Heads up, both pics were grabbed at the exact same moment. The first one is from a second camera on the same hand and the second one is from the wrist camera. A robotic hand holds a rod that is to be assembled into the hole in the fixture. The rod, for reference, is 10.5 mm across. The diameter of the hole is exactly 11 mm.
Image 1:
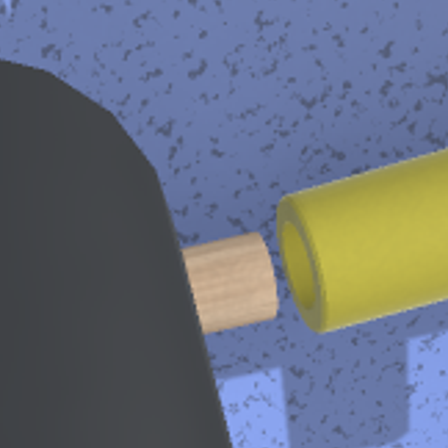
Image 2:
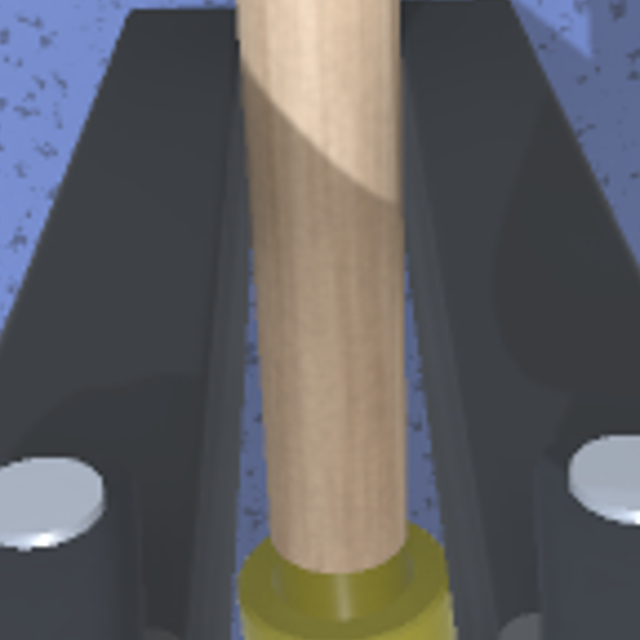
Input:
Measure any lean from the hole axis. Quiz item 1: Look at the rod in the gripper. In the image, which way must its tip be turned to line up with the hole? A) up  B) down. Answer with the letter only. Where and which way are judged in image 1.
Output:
A

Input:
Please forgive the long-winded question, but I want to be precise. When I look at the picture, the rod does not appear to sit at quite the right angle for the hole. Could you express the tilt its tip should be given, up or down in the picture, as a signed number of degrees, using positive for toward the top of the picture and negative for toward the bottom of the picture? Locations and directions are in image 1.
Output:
+2.9°
